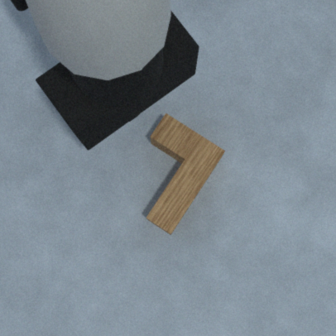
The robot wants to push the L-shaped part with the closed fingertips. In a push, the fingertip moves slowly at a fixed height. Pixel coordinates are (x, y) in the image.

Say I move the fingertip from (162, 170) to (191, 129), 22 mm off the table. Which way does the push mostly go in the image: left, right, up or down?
up

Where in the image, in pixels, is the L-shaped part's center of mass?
(182, 172)

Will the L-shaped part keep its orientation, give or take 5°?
No
